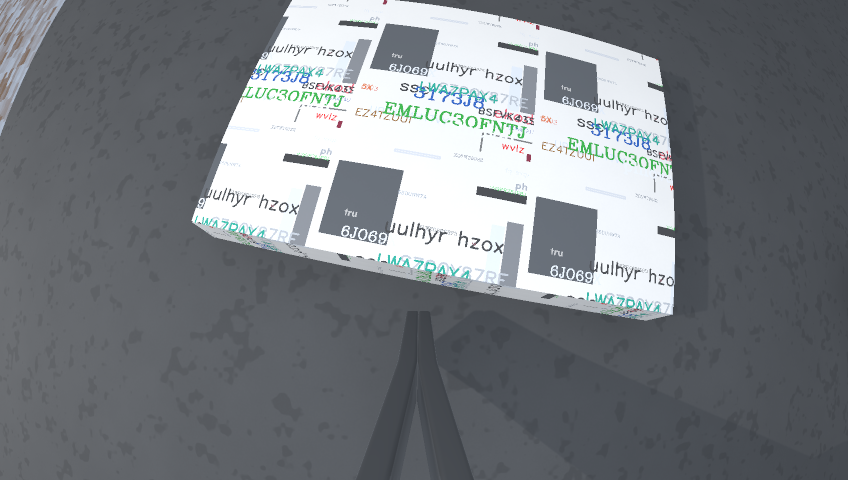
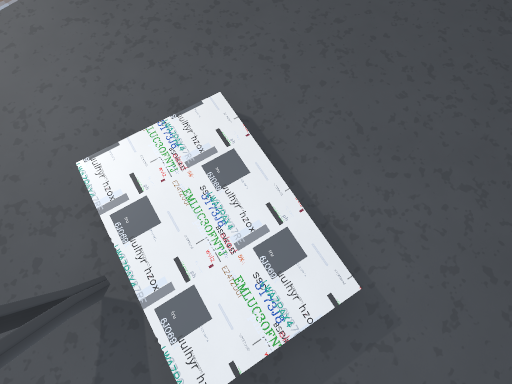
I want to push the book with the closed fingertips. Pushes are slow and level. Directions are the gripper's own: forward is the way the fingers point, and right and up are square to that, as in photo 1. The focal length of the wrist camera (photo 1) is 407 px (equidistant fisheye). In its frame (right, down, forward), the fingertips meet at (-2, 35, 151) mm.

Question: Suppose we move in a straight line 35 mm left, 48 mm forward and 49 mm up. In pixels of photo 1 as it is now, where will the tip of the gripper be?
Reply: (339, 166)

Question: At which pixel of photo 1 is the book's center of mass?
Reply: (457, 128)

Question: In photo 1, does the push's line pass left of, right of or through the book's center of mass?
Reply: Left of it

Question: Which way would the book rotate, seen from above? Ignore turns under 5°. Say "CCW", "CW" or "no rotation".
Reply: CW
